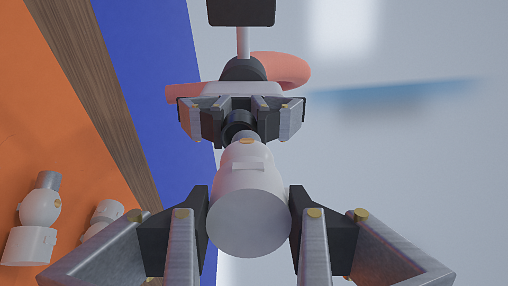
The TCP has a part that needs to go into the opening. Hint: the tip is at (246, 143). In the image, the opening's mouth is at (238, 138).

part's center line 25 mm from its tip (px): (246, 161)
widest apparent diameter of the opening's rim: 30 px
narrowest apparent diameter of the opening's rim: 28 px
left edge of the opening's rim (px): (223, 137)
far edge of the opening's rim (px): (238, 151)
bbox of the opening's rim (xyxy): [223, 124, 254, 151]
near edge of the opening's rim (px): (239, 124)
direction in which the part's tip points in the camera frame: [-0.04, -0.39, 0.92]
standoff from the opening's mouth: 8.9 mm
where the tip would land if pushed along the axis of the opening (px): (246, 137)
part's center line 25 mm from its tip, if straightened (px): (245, 163)
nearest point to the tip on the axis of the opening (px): (238, 144)
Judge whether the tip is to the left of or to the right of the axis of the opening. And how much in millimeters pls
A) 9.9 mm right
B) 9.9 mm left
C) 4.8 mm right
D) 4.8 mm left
C
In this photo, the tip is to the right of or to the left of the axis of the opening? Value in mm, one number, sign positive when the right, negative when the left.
4.8
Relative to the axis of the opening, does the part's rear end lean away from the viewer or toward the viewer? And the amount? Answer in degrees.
2° toward
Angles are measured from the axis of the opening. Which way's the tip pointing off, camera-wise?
Away from the camera.
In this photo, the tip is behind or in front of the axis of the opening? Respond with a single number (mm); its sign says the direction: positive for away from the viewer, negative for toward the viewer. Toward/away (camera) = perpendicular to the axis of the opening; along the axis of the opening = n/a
-0.9
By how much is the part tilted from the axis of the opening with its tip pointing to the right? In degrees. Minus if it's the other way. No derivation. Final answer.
-1
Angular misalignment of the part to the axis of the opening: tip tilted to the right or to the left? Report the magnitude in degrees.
1° left
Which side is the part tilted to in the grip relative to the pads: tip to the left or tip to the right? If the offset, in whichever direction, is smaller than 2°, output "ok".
ok
